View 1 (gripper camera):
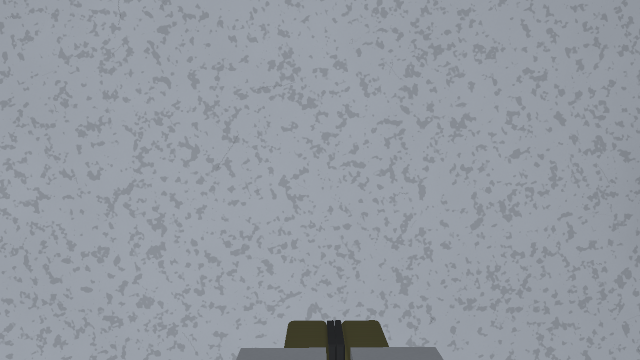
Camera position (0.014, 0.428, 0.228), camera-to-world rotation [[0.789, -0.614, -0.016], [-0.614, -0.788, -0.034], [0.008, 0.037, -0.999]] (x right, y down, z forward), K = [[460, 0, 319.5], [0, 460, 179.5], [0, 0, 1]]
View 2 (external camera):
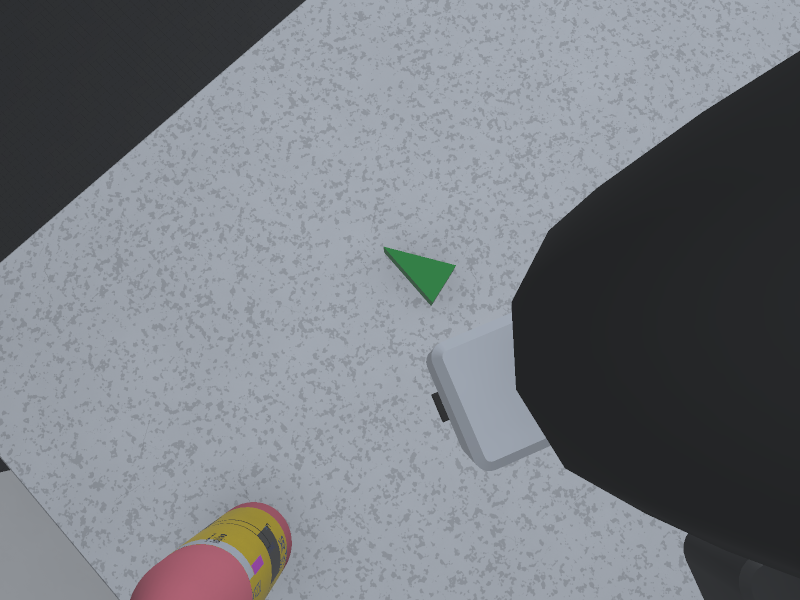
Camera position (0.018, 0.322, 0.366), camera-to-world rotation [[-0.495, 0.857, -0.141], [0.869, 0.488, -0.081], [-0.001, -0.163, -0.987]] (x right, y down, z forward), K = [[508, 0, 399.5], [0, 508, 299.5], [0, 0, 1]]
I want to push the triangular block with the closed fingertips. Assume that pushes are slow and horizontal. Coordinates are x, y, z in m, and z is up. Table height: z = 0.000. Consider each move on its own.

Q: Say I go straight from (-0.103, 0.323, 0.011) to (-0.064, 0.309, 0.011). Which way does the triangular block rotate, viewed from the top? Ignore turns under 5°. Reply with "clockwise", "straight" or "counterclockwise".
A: clockwise

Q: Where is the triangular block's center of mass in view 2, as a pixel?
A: (423, 273)

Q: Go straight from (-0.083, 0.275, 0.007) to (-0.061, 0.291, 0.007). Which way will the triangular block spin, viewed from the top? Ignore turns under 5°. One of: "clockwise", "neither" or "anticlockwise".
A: anticlockwise

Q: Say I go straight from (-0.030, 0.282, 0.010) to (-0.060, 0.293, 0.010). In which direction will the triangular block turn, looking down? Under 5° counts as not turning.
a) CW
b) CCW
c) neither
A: a

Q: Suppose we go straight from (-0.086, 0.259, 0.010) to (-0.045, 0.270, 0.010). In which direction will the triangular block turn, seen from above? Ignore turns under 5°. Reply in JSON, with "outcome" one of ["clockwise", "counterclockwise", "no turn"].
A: {"outcome": "counterclockwise"}

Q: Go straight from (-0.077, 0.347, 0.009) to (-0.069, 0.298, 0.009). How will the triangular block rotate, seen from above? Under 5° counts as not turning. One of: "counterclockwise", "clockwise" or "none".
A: counterclockwise

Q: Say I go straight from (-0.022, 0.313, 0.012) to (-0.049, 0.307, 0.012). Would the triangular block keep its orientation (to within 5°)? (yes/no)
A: no

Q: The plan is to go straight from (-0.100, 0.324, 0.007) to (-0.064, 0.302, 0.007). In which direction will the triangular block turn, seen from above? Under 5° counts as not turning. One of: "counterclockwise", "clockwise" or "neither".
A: clockwise
